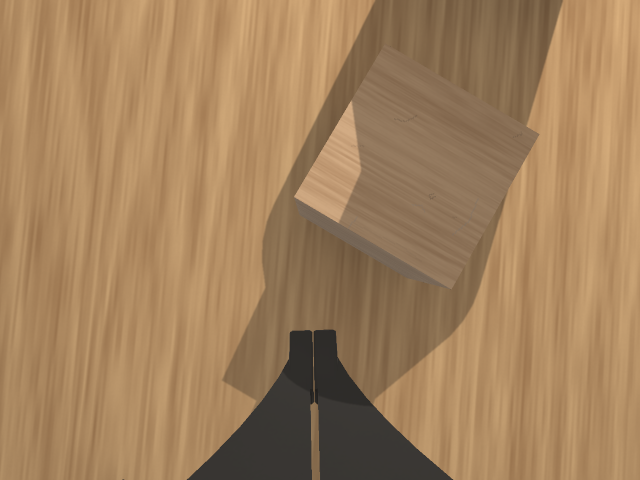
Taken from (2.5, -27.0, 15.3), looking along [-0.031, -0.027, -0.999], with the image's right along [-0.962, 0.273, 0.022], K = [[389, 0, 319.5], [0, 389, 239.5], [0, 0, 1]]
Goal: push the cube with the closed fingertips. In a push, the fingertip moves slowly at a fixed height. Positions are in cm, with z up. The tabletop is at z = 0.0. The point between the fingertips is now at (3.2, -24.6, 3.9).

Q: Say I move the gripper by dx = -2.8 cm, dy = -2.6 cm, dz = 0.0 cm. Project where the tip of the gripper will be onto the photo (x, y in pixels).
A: (379, 224)

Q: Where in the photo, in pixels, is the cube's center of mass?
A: (397, 181)

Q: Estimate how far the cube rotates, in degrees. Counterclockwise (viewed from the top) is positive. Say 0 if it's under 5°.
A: 0

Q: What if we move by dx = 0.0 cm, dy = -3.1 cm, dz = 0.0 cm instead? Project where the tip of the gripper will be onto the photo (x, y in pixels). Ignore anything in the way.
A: (282, 236)

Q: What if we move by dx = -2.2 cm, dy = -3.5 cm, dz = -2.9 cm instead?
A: (343, 213)

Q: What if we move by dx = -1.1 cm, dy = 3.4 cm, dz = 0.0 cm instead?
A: (382, 442)

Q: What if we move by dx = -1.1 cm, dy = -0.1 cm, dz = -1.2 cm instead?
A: (344, 317)

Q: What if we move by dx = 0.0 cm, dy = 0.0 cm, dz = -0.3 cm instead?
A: (312, 336)

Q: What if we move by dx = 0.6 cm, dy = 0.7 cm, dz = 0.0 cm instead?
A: (299, 366)
